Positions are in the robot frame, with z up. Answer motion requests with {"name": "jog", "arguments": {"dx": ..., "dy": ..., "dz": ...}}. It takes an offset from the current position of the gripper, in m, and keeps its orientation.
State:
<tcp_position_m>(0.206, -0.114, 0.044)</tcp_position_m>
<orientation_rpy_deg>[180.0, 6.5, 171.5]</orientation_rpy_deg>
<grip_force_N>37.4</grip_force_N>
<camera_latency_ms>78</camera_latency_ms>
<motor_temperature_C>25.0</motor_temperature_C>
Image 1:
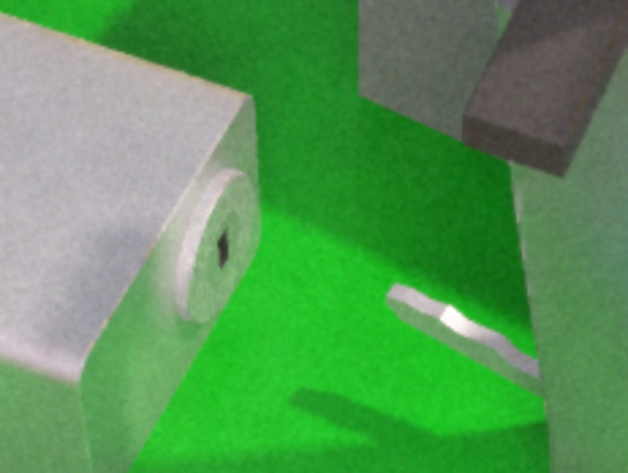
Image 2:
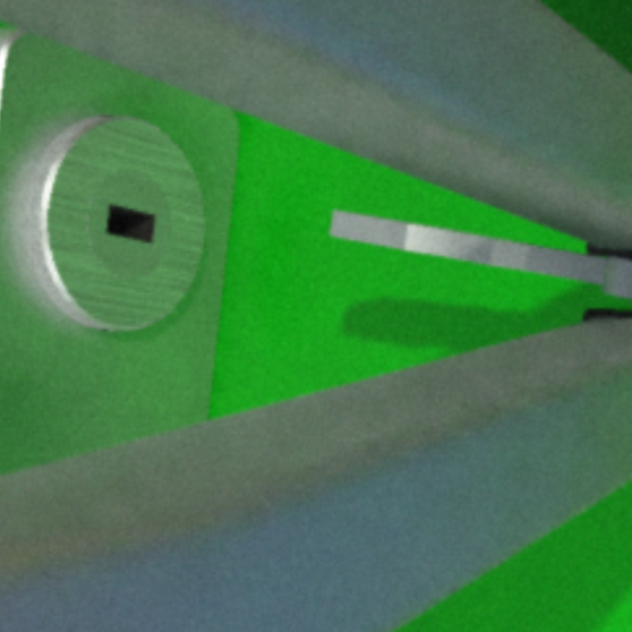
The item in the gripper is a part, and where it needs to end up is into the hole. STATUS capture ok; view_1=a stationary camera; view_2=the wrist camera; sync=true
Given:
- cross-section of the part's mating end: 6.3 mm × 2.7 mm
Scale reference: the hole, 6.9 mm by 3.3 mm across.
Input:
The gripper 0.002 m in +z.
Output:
{"name": "jog", "arguments": {"dx": 0.000, "dy": 0.000, "dz": 0.002}}
